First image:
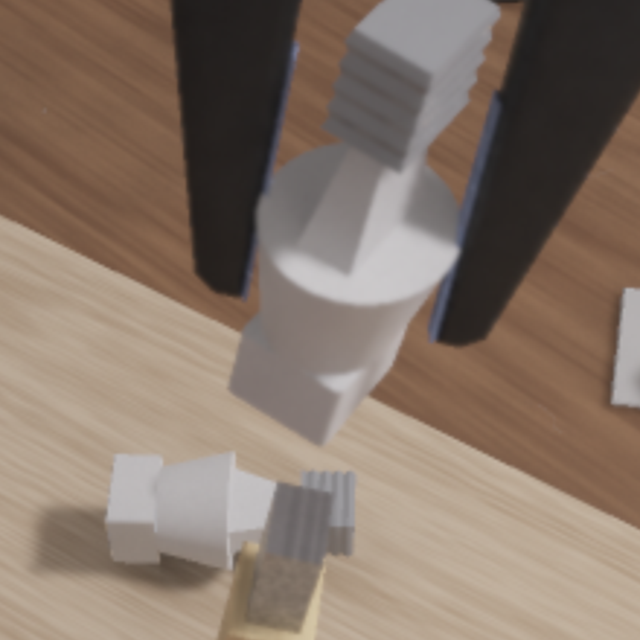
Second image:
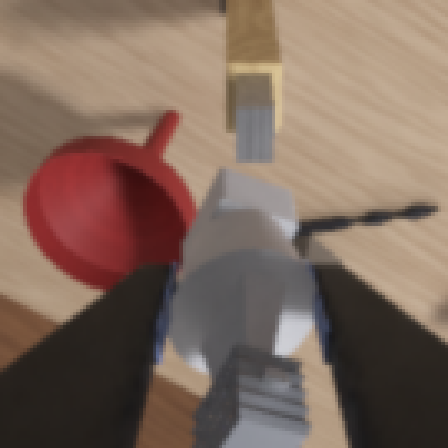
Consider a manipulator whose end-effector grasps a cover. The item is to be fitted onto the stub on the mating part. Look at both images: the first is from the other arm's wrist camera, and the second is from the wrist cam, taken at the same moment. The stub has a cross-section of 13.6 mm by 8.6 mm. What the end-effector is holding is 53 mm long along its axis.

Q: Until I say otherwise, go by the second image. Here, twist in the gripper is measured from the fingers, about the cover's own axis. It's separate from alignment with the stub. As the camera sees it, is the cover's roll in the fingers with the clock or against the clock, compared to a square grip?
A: with the clock
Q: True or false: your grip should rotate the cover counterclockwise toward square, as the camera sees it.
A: True
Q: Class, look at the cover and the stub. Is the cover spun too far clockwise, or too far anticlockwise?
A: clockwise
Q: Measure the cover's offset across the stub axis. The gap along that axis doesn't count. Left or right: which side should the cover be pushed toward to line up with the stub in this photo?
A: right
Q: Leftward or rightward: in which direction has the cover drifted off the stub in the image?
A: Leftward
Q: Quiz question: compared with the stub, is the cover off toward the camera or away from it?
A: Away from it
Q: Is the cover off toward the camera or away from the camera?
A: away from the camera
